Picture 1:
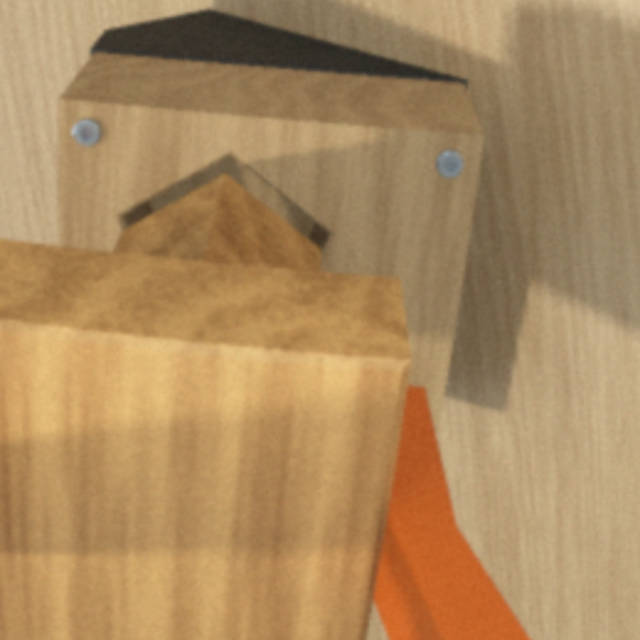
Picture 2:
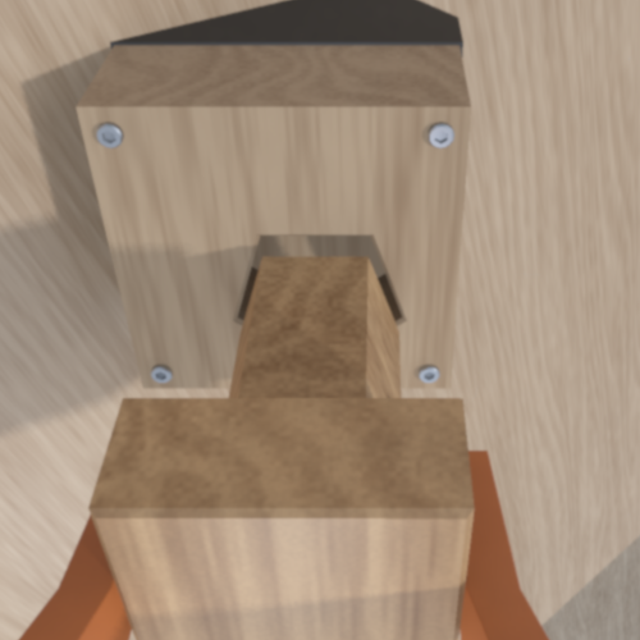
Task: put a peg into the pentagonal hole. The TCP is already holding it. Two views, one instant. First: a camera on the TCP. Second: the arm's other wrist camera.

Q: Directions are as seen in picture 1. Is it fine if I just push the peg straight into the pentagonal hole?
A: Yes. It's lined up and straight, so guide it straight in.
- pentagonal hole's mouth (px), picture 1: x=223, y=257
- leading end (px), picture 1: x=219, y=270
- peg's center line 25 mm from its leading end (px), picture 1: x=204, y=338
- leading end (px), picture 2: x=318, y=312
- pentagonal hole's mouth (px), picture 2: x=318, y=298
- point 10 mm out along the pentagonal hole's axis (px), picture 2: x=316, y=326
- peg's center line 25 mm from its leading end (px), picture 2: x=311, y=394
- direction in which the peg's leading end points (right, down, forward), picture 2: [0.00, -0.66, 0.75]
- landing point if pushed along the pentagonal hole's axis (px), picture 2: x=320, y=298
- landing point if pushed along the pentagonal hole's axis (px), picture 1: x=222, y=257
